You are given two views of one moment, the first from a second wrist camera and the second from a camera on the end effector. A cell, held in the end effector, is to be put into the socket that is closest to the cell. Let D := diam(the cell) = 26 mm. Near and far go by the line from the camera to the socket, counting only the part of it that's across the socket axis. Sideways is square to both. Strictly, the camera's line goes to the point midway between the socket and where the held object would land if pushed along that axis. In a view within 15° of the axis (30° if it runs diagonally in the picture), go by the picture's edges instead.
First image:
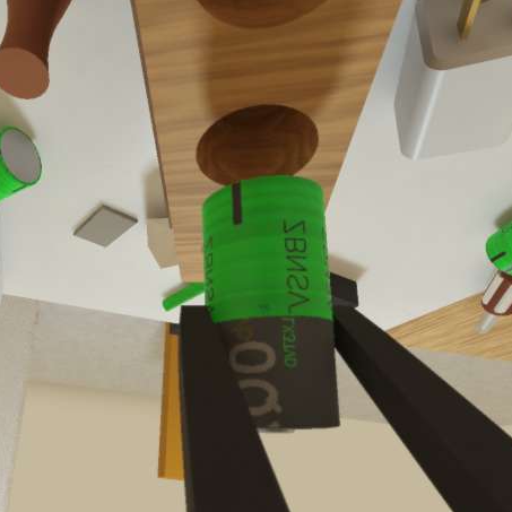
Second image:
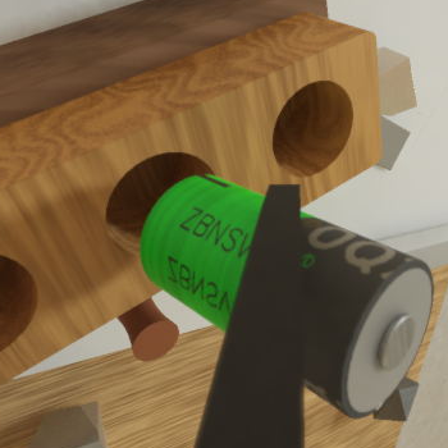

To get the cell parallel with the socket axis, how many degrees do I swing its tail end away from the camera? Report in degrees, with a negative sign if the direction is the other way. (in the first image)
-12
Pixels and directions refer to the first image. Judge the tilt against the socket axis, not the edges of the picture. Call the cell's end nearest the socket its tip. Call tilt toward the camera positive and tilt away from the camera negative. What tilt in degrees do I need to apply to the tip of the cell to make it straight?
-12°
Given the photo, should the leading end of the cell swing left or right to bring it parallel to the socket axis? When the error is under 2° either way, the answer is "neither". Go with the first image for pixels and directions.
neither
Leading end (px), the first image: (260, 201)
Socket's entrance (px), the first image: (254, 151)
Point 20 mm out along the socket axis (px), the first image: (256, 223)
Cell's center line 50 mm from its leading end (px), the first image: (271, 425)
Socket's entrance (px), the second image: (166, 207)
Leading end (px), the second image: (193, 232)
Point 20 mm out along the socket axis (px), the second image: (206, 250)
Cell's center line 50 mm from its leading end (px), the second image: (393, 339)
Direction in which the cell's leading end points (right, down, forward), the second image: [-0.75, -0.27, 0.60]
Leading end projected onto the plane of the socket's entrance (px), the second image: (165, 203)
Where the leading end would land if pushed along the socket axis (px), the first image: (258, 151)
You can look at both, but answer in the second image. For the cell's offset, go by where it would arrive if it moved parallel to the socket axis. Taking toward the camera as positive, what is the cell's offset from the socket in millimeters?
1 mm
